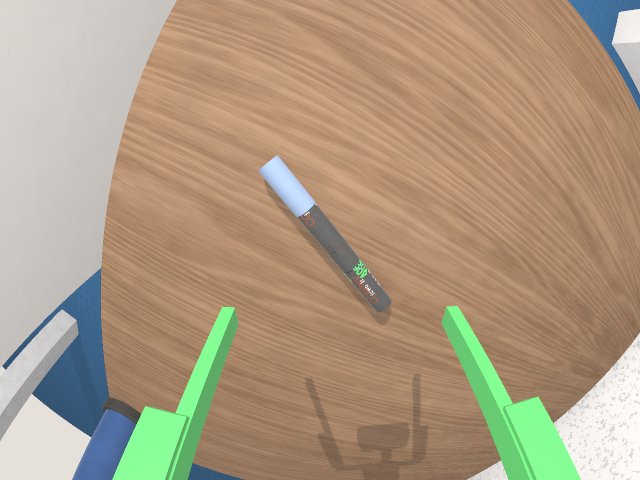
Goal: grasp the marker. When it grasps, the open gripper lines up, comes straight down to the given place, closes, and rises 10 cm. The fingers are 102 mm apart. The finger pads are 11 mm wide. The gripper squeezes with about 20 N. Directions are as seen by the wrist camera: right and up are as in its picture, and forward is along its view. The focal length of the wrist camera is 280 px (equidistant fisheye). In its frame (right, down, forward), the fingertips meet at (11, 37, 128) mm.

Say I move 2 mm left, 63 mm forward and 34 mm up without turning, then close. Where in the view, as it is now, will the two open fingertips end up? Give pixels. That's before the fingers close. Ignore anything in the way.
(259, 243) and (405, 244)

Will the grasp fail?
Yes

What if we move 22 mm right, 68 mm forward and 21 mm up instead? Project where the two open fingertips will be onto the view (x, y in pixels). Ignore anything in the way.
(293, 262) and (432, 262)

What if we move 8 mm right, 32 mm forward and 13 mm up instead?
(265, 280) and (434, 279)
